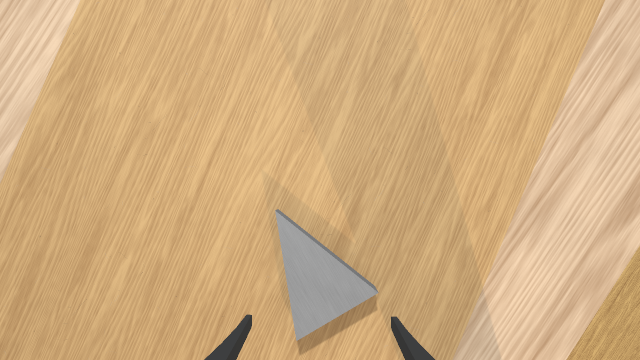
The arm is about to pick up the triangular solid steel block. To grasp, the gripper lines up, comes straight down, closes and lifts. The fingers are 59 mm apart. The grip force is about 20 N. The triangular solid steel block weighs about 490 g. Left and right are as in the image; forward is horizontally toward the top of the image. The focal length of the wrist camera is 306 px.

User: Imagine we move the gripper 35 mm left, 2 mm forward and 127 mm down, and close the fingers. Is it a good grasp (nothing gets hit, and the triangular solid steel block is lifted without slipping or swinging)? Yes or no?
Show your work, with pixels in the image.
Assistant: Open fingertips: [245, 250] and [315, 251]
Their height above the table: 8 mm
Way in: a finger hits the triangular solid steel block at [317, 250].
Answer: No

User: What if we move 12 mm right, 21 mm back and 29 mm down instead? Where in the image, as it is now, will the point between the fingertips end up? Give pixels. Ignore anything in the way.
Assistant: [343, 336]

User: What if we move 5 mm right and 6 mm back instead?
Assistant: [334, 334]

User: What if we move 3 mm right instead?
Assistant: [329, 321]

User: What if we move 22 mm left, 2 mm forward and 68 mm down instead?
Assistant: [288, 270]

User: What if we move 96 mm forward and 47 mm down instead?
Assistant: [321, 118]

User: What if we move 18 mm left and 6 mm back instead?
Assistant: [280, 333]

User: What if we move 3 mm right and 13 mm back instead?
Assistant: [328, 351]
